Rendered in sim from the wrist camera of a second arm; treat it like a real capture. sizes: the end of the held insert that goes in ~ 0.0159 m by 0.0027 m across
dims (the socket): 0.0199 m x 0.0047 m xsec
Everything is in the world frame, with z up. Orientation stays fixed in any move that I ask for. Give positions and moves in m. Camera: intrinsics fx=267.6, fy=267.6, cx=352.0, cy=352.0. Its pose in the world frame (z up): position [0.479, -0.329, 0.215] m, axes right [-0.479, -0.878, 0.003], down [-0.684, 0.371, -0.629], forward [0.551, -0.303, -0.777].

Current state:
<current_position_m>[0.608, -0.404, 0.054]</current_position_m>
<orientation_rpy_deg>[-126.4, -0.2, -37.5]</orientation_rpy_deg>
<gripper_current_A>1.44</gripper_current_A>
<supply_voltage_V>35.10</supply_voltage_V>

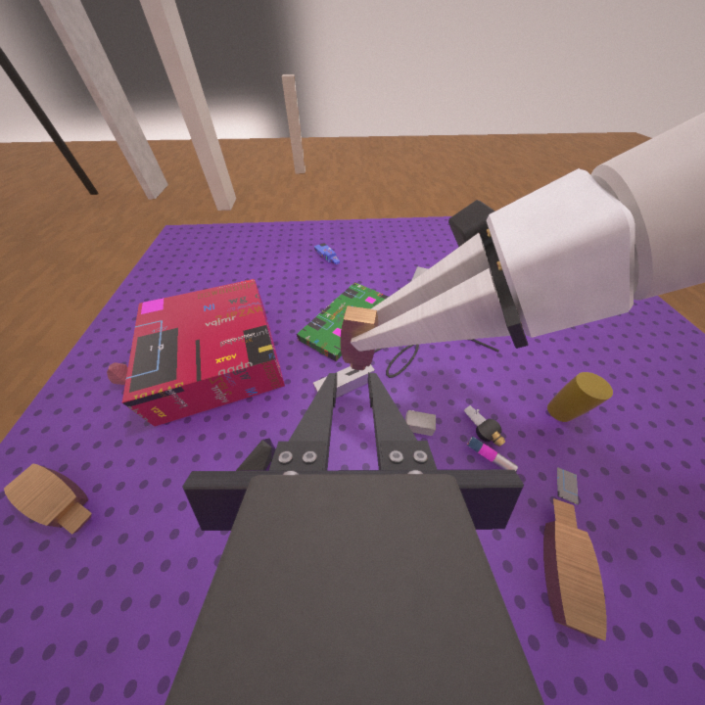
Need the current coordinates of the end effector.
[0.608, -0.404, 0.054]
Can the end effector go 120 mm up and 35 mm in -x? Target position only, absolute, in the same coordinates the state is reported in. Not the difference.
[0.573, -0.404, 0.174]
